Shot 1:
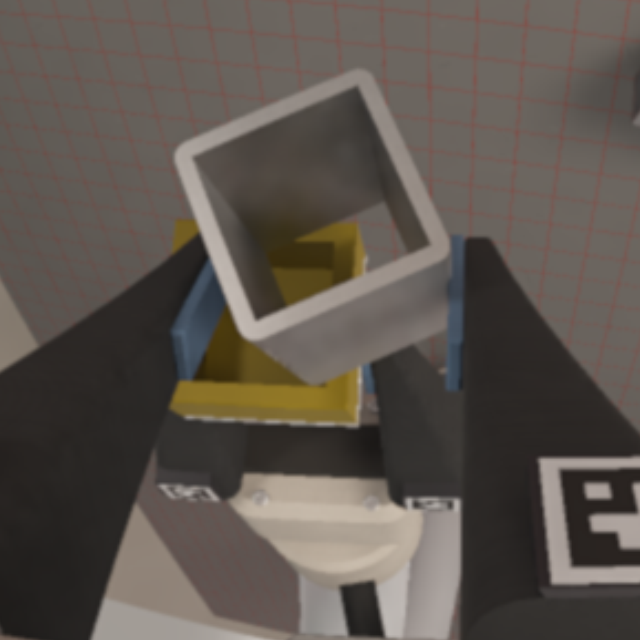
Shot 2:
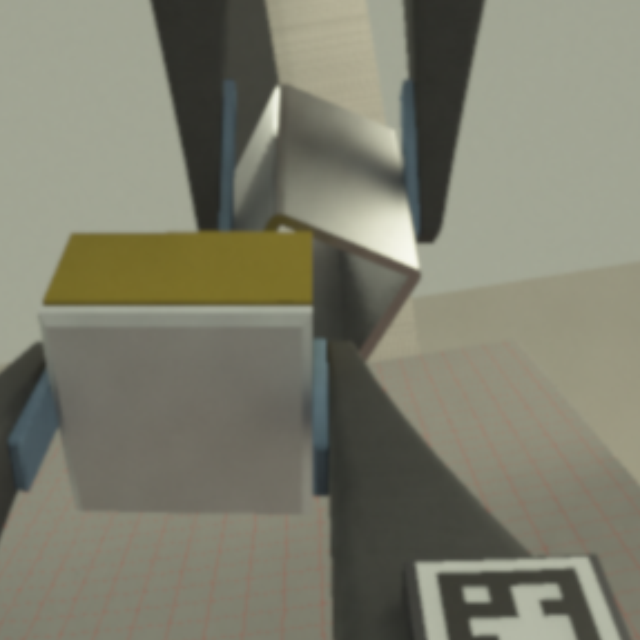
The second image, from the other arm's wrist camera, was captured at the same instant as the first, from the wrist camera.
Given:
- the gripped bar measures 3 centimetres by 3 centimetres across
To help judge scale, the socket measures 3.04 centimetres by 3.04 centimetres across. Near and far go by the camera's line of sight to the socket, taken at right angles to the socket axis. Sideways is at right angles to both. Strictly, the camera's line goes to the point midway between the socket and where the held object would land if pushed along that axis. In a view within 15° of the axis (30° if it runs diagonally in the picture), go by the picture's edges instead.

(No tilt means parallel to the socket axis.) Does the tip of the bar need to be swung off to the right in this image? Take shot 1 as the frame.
No.

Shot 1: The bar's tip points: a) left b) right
b

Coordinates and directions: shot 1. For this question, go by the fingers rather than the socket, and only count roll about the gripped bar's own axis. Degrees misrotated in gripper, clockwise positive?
-25°

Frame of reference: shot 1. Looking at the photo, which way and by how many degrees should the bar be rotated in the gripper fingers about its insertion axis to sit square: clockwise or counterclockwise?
clockwise, 25°

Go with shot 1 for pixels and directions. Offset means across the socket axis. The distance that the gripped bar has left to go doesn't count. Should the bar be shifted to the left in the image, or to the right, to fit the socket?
It should be shifted to the left.

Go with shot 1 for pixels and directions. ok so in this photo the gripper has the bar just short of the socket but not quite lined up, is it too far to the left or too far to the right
too far to the right

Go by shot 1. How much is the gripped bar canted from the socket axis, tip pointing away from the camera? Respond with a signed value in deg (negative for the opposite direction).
3

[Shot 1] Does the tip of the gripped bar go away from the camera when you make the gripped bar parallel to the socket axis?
No

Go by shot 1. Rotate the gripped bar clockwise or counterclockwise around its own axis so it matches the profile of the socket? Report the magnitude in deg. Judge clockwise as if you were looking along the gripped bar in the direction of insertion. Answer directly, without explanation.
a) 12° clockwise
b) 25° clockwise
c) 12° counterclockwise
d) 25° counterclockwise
b
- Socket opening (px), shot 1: [256, 310]
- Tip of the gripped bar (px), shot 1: [350, 285]
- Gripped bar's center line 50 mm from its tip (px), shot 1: [313, 211]
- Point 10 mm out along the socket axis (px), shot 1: [247, 298]
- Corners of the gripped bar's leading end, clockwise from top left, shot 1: [249, 247], [391, 186], [454, 325], [308, 389]
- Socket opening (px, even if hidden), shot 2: [197, 332]
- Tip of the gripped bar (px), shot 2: [314, 303]
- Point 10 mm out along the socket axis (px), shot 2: [202, 301]
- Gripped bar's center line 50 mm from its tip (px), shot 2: [312, 171]
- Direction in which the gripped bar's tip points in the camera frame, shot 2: [0.00, 0.61, -0.80]
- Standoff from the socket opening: 12.7 mm
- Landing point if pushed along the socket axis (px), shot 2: [315, 343]
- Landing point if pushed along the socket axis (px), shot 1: [356, 303]
